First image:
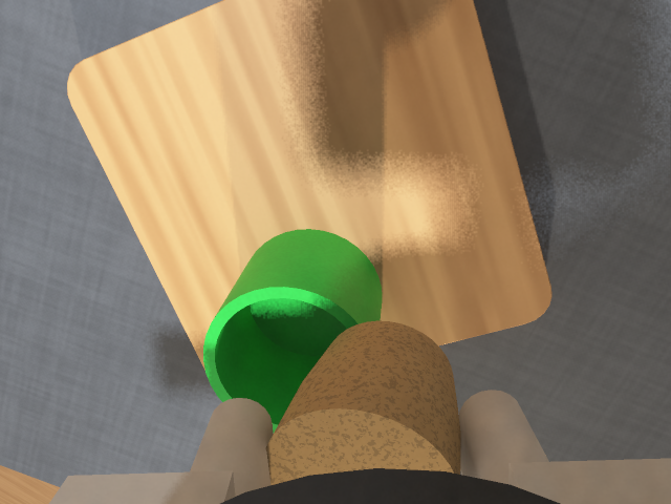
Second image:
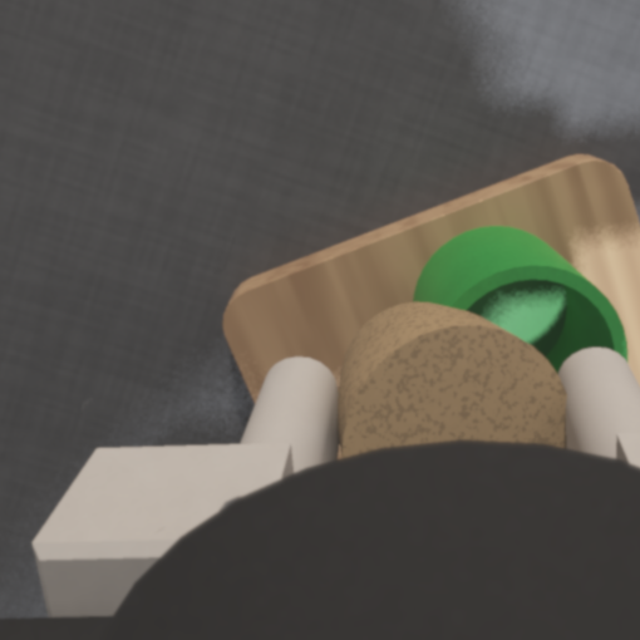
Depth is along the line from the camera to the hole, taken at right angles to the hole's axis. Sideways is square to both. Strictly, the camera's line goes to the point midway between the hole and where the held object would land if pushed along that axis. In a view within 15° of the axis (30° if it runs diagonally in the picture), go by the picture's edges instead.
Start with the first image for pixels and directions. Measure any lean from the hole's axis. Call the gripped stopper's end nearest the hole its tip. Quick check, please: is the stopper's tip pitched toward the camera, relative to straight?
Yes

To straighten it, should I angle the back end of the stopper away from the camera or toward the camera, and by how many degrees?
Toward the camera, 6 degrees

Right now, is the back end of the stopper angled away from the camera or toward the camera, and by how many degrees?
Away from the camera, 6 degrees

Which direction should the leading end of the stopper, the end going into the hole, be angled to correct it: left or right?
left

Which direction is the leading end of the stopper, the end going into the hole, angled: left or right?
right

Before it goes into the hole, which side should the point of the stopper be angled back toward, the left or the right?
It should be angled back toward the left.

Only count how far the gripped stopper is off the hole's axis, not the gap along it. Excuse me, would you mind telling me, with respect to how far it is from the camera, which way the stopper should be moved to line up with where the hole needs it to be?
Farther from the camera

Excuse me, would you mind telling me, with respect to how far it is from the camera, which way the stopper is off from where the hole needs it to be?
Too near the camera

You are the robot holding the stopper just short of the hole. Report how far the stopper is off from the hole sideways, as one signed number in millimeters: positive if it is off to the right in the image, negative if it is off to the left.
+20.6 mm

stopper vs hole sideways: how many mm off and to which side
20.6 mm, right
